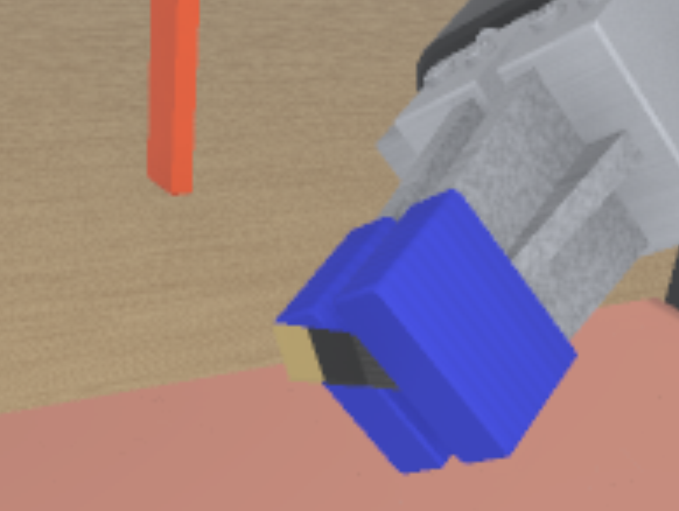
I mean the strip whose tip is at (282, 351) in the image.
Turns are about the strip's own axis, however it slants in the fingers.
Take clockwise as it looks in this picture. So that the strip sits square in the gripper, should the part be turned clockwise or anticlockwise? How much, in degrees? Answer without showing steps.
Clockwise, 25 deg
